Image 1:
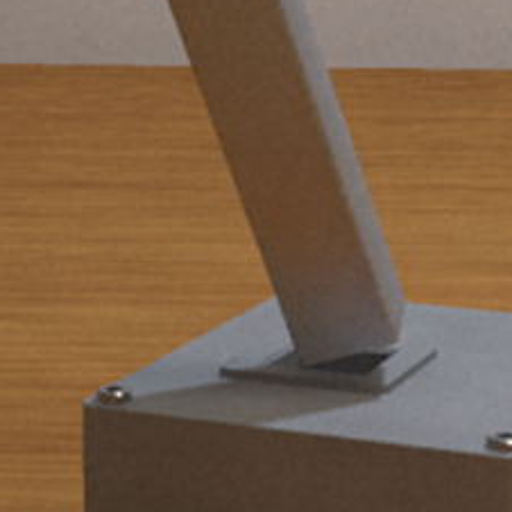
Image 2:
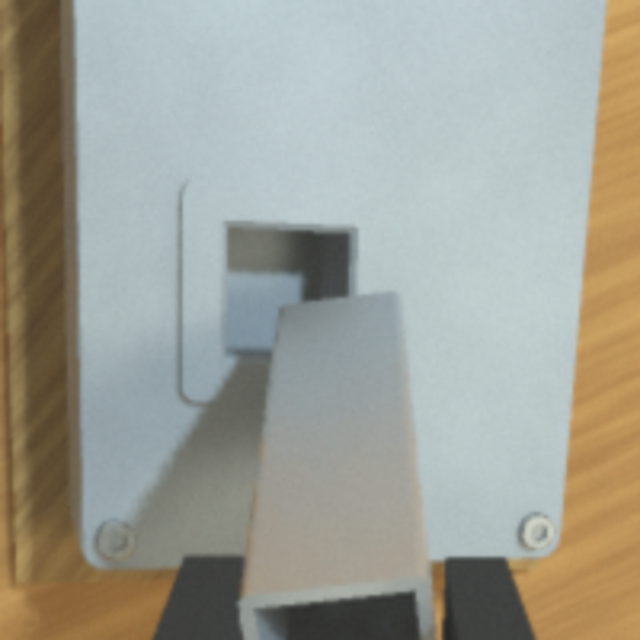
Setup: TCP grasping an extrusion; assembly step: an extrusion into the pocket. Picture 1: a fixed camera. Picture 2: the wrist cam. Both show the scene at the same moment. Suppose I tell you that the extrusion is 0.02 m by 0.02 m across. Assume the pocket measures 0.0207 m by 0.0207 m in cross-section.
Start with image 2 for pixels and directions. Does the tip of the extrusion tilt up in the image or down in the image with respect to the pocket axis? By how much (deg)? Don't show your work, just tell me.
Up, 15°

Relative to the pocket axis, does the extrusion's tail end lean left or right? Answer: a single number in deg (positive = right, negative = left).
-15

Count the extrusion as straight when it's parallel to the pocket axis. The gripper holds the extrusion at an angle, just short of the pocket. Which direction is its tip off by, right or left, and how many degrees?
Right, 15 degrees

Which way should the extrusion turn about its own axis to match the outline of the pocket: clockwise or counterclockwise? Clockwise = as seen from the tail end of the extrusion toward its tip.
Clockwise

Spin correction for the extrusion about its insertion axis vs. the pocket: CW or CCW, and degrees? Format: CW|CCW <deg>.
CW 12

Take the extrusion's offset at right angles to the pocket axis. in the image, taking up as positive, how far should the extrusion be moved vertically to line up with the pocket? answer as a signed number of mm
+9.5 mm

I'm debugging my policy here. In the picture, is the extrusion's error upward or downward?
Downward

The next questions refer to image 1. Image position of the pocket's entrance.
(330, 356)

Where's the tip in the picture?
(353, 332)

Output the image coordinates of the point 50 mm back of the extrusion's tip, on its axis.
(272, 100)

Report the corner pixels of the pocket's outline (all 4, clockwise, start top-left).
(264, 362), (301, 339), (395, 349), (361, 373)

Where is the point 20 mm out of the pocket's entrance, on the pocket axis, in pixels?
(332, 259)

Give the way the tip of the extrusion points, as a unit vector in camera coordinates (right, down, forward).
[0.31, 0.85, 0.42]

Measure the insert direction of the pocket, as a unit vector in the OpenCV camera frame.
[-0.02, 0.96, 0.27]

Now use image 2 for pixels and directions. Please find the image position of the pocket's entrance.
(289, 295)

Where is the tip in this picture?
(346, 356)

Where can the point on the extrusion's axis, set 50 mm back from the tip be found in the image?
(345, 496)

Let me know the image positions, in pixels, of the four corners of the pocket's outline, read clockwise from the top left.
(228, 227), (352, 232), (347, 359), (226, 357)

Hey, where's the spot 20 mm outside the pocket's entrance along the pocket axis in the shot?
(319, 302)

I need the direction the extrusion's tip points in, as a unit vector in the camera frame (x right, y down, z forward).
[-0.01, -0.53, 0.85]

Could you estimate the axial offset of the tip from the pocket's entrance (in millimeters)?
7.8 mm

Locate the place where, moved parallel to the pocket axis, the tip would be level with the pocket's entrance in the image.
(334, 352)

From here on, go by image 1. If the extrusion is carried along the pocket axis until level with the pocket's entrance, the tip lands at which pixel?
(352, 370)

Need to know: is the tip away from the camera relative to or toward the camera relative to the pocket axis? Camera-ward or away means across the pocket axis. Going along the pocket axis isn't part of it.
Toward

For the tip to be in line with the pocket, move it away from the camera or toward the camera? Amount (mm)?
Away, 11.3 mm
